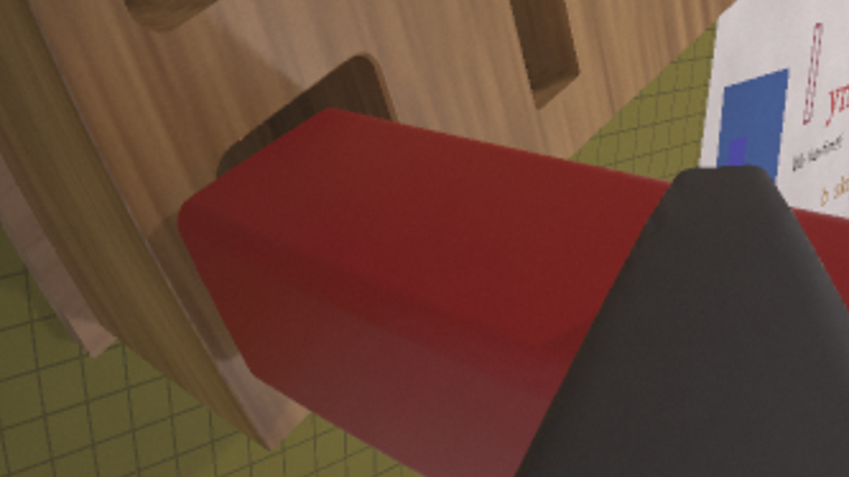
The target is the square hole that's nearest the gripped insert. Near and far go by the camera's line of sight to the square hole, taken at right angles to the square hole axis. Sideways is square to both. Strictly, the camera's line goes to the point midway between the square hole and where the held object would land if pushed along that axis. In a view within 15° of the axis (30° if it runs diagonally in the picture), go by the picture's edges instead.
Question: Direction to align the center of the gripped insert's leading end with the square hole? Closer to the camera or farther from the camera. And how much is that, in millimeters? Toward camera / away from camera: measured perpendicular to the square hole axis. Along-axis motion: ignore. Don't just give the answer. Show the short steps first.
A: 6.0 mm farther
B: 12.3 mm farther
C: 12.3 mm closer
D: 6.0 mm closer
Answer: Tip at [294, 244], square hole at [328, 190]
Gap along the axis ≈ 4.1 mm
Pushed straight in, it lands at [279, 236]
Its miss has a component of 27.2 px closer to the camera
Scale that way ≈ 4.54 px/mm
Offset = 27.2 / 4.54 = 6.0 mm
Answer: A
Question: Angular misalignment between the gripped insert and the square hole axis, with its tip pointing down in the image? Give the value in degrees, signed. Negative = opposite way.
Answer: 2
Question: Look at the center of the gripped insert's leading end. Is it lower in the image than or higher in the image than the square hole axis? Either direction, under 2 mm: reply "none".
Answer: Lower
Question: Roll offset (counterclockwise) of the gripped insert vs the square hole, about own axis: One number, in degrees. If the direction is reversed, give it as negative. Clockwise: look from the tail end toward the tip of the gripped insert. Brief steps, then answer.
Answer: Across its tip, its midline runs from [216, 301] to [367, 191]
Matched to the square hole, that would run from [219, 307] to [365, 185]
So it's rolled about 4° clockwise
Answer: -4
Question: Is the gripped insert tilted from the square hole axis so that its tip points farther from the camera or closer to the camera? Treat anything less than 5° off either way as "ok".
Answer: Farther
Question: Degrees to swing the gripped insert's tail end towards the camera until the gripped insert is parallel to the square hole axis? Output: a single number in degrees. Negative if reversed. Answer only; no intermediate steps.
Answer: -7
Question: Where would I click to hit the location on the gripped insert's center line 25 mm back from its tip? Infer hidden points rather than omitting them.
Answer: [389, 283]
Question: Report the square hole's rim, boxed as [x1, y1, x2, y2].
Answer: [210, 46, 425, 332]
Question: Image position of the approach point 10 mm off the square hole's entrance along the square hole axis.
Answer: [367, 207]
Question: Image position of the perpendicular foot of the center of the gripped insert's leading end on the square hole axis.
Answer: [343, 197]
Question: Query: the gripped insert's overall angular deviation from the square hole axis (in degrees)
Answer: 7
